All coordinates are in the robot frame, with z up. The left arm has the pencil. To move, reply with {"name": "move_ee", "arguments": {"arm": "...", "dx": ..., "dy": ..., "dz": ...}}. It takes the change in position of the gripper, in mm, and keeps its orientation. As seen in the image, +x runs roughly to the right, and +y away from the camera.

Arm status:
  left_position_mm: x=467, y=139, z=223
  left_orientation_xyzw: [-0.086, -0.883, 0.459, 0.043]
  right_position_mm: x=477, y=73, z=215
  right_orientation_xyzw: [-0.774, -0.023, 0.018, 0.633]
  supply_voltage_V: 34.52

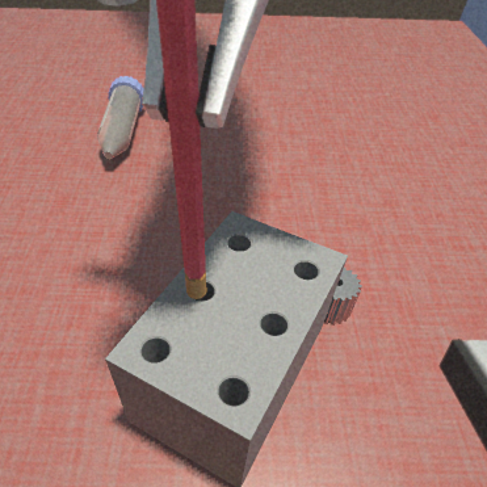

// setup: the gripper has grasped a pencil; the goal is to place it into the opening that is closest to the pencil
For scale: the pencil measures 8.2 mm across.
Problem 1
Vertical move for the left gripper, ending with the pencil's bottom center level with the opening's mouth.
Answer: {"name": "move_ee", "arguments": {"arm": "left", "dx": 0, "dy": 0, "dz": -2}}
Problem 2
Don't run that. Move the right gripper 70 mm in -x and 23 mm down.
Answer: {"name": "move_ee", "arguments": {"arm": "right", "dx": -70, "dy": 0, "dz": -23}}
